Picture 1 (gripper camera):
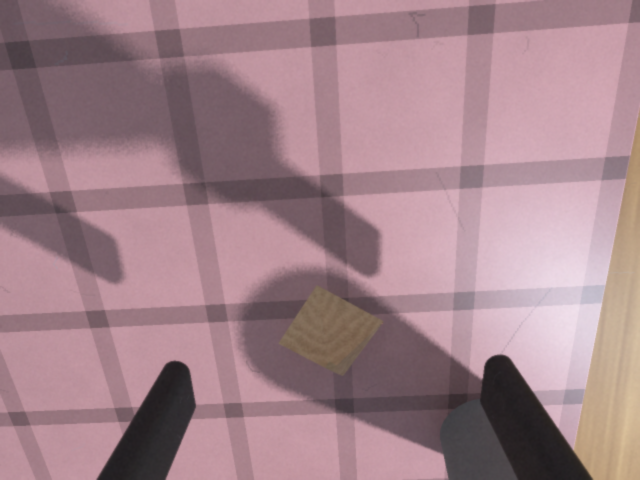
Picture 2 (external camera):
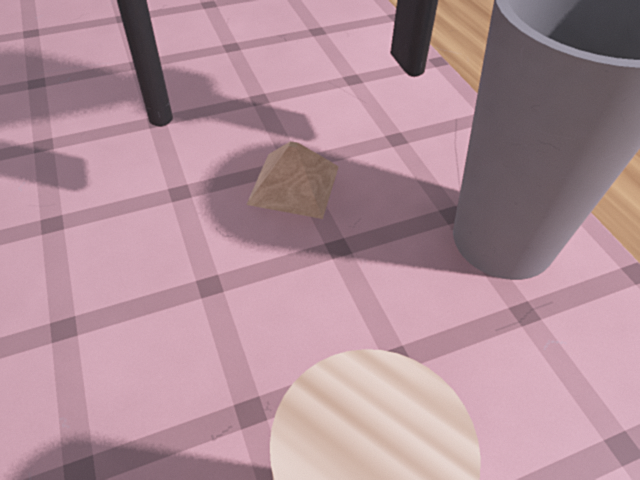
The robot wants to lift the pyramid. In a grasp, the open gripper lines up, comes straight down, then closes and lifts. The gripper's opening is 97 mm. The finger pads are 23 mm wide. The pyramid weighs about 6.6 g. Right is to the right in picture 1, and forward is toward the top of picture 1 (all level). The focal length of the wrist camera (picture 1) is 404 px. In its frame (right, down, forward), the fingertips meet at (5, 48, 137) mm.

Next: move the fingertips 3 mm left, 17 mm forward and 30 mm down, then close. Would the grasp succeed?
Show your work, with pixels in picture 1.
Open fingertips: (206, 297) and (452, 291)
Their height above the table: 16 mm
Way in: clear.
Between the pads: nothing. They close 7 mm to the side of it.
Answer: No

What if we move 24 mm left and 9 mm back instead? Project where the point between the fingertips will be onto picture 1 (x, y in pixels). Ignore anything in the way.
(267, 403)

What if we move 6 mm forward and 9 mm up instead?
(336, 383)
